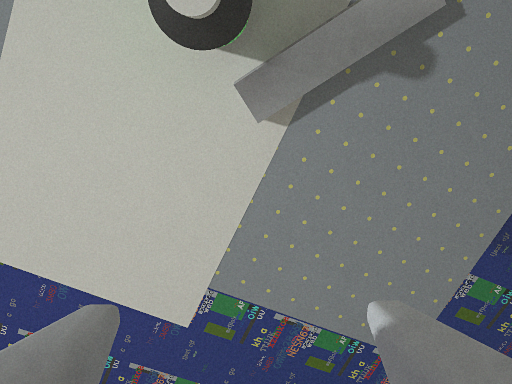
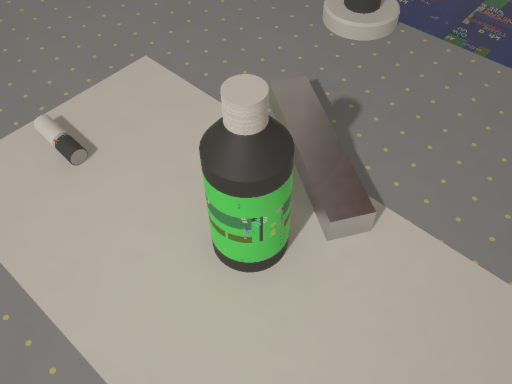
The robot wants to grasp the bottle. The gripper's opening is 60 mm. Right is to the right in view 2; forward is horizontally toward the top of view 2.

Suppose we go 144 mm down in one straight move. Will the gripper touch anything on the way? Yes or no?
No
